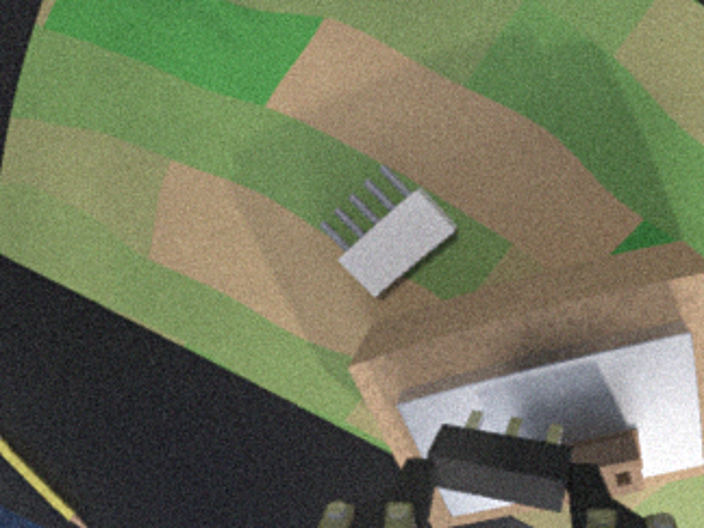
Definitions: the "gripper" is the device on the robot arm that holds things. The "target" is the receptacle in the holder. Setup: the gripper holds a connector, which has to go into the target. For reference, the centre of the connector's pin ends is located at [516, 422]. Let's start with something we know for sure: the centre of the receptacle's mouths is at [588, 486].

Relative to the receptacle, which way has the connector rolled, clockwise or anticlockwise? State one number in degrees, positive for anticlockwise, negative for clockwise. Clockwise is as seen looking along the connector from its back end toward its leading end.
-18.2
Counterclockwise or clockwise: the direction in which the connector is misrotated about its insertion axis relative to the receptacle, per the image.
clockwise
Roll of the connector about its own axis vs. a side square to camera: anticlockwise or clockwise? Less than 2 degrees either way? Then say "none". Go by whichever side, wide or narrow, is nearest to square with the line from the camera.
Anticlockwise
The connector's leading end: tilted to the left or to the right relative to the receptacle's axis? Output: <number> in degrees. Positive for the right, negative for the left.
14.4
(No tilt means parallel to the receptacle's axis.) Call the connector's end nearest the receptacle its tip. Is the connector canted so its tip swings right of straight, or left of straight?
Right
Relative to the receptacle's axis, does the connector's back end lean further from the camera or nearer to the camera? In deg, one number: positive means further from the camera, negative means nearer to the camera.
5.7
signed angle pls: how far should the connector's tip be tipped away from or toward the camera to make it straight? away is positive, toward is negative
+5.7°
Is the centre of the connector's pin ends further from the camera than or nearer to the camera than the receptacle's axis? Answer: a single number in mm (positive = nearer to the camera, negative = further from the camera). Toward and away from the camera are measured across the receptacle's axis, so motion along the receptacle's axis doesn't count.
32.1
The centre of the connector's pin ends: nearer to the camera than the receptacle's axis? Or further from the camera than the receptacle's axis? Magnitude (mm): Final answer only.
32.1 mm nearer
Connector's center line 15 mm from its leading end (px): [504, 456]
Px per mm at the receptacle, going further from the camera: 2.2
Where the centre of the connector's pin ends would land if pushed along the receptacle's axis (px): [516, 413]
